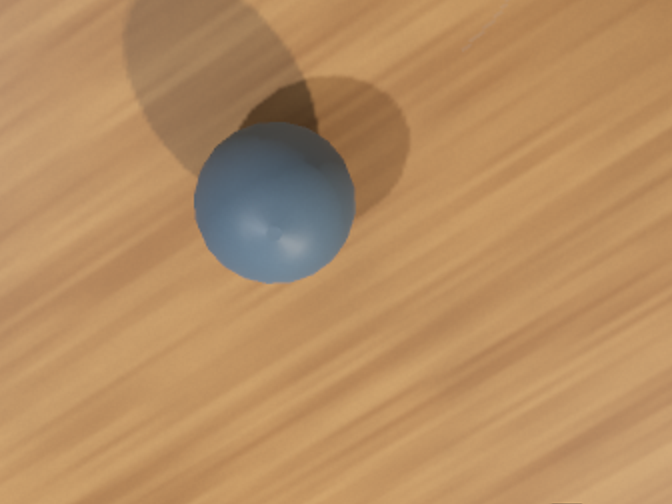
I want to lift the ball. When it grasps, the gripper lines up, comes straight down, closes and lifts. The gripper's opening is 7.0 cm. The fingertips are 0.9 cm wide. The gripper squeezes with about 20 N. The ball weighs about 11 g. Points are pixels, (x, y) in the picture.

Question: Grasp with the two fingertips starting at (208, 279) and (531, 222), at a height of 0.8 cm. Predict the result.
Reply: A finger catches its edge, and pushes it aside.
